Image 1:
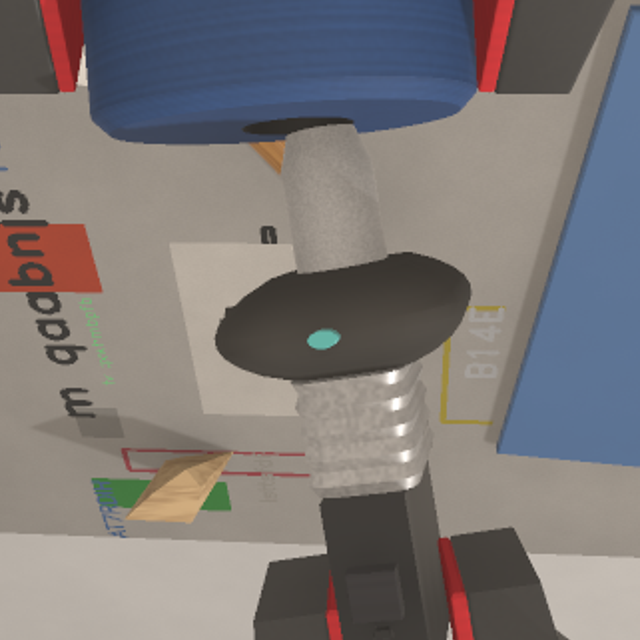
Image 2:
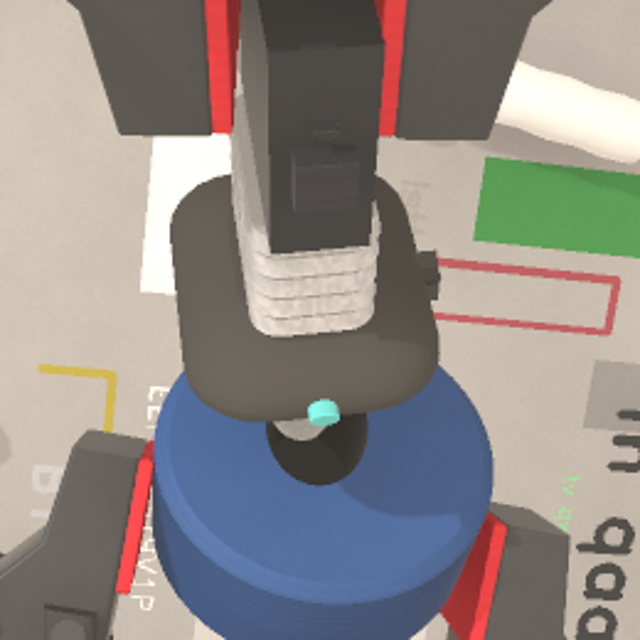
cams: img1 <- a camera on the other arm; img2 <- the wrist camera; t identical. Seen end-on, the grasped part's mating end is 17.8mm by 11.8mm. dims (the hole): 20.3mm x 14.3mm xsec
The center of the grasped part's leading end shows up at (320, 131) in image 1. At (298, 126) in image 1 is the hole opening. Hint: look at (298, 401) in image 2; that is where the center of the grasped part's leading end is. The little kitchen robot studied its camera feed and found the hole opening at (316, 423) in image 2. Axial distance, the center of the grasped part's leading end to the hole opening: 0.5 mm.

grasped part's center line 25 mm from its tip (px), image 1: (352, 321)
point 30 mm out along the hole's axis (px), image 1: (314, 361)
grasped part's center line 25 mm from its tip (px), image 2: (299, 279)
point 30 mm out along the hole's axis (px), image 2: (347, 277)
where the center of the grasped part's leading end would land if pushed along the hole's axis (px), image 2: (297, 404)
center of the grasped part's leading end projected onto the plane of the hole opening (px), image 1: (320, 127)
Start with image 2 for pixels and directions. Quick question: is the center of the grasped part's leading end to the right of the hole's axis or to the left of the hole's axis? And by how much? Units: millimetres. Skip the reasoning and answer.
left, 3 mm
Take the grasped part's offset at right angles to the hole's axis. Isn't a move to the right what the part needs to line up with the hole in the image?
Yes
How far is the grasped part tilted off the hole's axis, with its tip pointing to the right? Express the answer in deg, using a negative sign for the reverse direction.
5.7
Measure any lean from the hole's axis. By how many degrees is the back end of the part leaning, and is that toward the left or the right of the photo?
5.7°, toward the left.
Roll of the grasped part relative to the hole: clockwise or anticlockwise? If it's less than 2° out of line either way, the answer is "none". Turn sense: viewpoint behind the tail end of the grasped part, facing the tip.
anticlockwise
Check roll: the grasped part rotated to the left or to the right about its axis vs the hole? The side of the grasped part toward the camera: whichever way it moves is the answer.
right
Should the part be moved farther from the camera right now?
No
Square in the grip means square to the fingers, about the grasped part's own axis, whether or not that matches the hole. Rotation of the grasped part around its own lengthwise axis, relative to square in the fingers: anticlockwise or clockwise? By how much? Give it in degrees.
anticlockwise, 8.4°
